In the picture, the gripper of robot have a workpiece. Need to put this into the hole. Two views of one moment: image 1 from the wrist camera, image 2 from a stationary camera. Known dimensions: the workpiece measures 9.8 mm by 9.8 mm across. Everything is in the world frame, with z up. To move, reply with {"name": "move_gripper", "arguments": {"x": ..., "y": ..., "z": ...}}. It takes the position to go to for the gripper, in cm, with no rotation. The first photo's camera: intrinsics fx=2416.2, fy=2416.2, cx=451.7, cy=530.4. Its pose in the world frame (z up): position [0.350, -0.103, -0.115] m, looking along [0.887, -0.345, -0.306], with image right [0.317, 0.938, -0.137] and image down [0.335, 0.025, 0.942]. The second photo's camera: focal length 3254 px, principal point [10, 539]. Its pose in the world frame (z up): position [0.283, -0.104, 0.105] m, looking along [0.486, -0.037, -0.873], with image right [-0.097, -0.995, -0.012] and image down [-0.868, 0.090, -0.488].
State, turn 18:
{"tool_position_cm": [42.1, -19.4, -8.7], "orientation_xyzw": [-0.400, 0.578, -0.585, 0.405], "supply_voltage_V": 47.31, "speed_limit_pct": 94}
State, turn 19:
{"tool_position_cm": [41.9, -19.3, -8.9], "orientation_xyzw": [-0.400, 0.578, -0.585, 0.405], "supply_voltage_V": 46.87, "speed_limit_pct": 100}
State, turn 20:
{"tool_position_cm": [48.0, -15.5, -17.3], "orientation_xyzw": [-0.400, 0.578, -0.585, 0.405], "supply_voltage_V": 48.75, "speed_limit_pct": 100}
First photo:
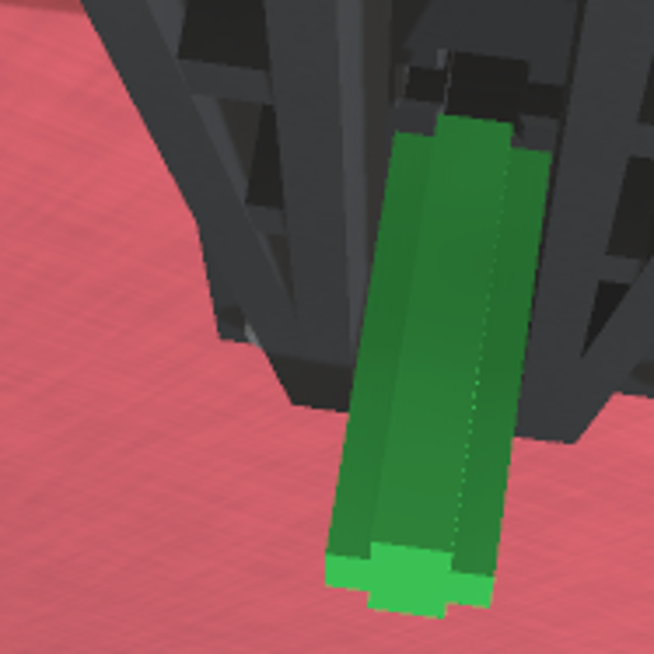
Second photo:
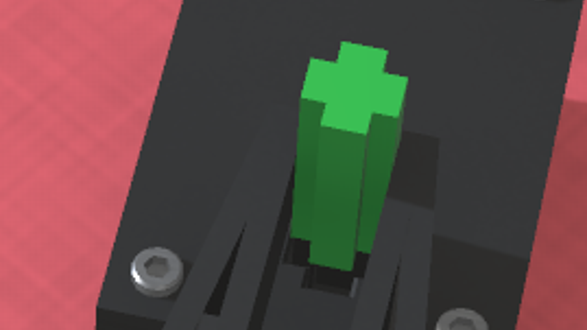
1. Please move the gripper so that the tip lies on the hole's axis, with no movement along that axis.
{"name": "move_gripper", "arguments": {"x": 48.0, "y": -15.5, "z": -17.3}}

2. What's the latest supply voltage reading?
48.75 V
